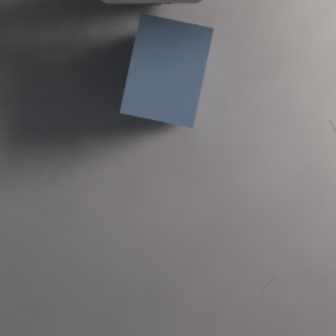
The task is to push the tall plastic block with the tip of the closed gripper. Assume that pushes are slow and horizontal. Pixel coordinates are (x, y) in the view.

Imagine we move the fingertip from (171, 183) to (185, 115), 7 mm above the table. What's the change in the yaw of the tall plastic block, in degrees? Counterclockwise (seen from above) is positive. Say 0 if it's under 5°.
16
